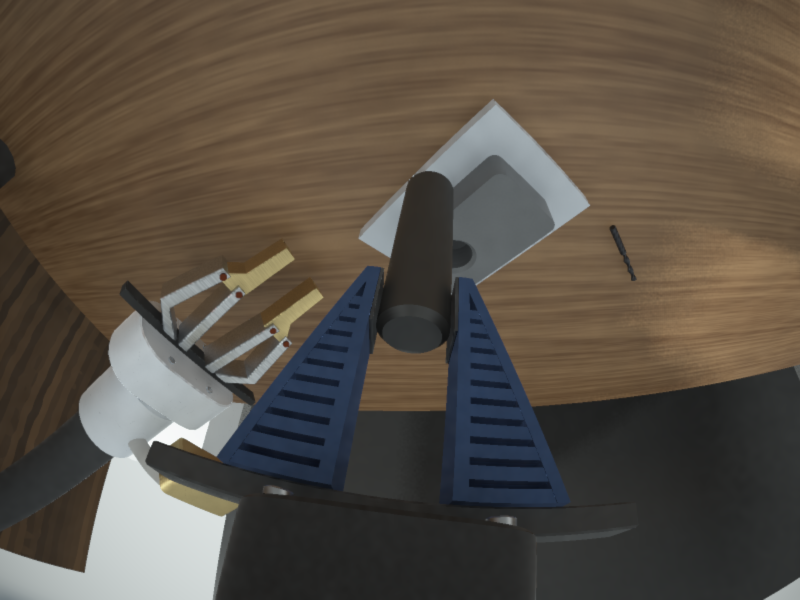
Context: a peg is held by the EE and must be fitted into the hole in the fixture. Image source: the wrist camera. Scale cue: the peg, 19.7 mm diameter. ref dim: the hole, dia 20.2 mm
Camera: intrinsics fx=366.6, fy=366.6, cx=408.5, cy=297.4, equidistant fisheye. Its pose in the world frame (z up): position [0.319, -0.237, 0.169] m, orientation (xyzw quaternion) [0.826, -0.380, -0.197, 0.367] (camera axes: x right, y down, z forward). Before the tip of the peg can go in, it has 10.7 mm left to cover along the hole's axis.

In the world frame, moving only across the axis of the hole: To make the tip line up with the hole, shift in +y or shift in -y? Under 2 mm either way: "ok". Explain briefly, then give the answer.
Move right ≈ 9.8 mm, along [0.70, -0.71, 0.00]
Move away from the camera ≈ 48.8 mm, along [-0.71, -0.70, 0.00]
y: 9.8 × -0.71 + 48.8 × -0.7 = -41.1 mm
Answer: -y
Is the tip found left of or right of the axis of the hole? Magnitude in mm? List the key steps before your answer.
Tip at [430, 189], hole at [453, 257]
Gap along the axis ≈ 10.7 mm
Pushed straight in, it lands at [430, 177]
Its miss has a component of 20.5 px left
Scale that way ≈ 2.08 px/mm
Offset = 20.5 / 2.08 = 9.9 mm
Answer: 9.9 mm left
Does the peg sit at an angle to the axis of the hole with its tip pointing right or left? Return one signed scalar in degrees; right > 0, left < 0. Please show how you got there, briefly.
Tip at [430, 189]
50 mm back along its center line: [420, 268]
If it were straight, that would be at [429, 275]
The difference has a component of 8.2 px left
At about 3.19 px/mm, that's 8.2 / 3.19 = 2.6 mm
Its back end leans asin(2.6 / 50) = 3° that way, so its tip points right
Answer: +3
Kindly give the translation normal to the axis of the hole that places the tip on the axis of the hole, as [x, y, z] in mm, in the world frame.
[-27.9, -41.3, 0.0]
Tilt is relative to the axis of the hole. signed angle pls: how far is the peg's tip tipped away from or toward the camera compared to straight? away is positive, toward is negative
+3°
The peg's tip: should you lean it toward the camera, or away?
toward
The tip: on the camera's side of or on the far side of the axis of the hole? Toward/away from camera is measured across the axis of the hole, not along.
Camera's side
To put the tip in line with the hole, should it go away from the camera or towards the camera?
Away
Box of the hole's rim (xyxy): [434, 242, 472, 270]
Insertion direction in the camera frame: [0.05, -0.76, 0.65]
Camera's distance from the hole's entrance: 19.3 cm
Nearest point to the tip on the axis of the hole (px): [454, 271]
